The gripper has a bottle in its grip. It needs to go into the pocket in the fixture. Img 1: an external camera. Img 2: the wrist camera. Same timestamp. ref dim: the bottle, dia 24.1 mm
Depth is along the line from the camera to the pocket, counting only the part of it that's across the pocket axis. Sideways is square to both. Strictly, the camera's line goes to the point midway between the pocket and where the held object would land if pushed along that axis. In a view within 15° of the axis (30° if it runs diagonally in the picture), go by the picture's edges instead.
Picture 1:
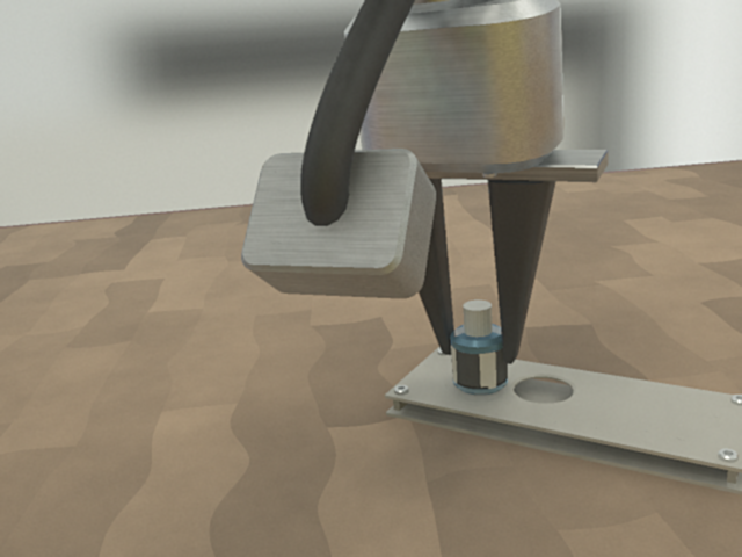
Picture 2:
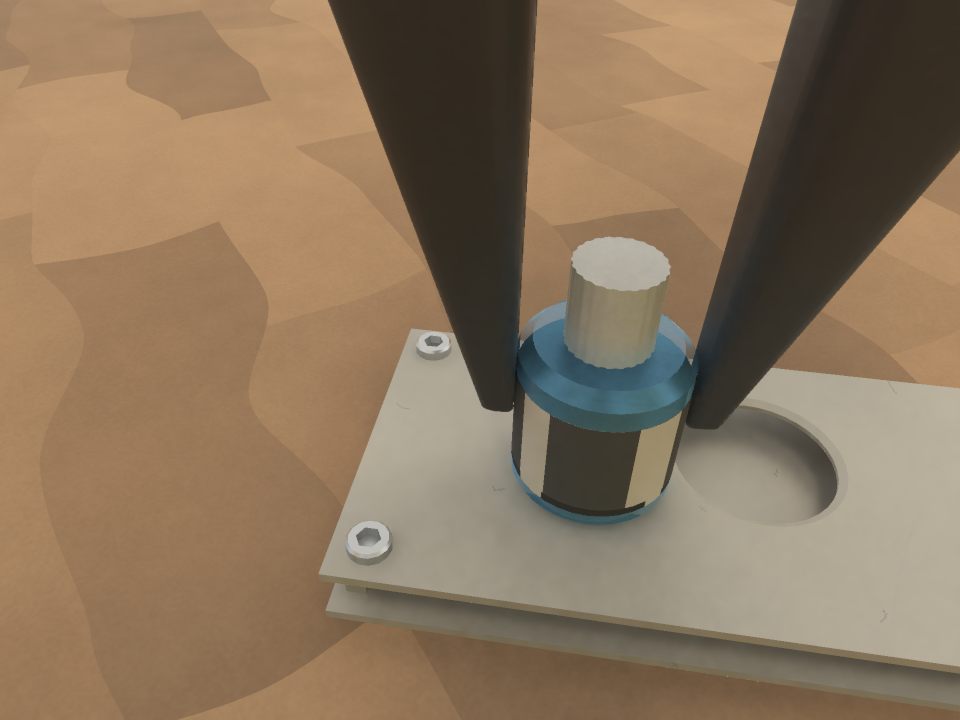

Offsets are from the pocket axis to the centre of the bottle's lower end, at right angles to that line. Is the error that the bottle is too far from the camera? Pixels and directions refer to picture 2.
No
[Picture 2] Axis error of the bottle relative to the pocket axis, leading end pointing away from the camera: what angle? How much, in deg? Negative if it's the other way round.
1.3
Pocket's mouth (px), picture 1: (543,388)
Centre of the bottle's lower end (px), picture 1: (480,384)
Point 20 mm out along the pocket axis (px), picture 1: (543,345)
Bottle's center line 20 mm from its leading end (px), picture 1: (478,342)
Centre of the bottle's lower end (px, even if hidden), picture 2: (588,468)
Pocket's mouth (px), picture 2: (755,456)
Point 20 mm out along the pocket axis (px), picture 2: (789,357)
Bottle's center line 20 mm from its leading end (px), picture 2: (603,370)
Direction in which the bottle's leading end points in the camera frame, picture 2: [-0.02, 0.77, 0.64]
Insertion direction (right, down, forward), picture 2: [-0.02, 0.78, 0.63]
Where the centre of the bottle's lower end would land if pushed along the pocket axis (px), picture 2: (588,470)
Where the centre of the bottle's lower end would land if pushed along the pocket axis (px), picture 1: (480,384)
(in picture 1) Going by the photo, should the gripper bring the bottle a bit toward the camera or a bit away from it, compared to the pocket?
A bit toward the camera, 2.0 mm.
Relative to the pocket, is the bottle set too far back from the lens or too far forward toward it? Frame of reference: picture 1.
Too far back from the lens, 2.0 mm.
